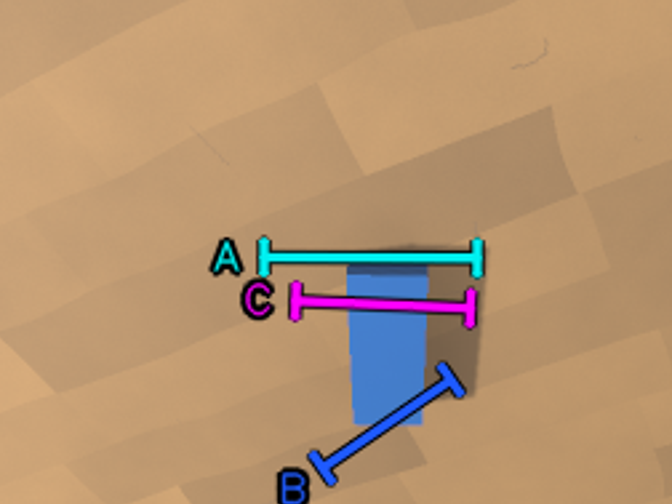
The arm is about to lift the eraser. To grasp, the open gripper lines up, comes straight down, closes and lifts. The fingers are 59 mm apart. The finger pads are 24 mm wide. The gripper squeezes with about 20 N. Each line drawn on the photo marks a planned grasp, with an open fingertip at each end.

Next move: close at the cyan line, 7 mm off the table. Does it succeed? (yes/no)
yes
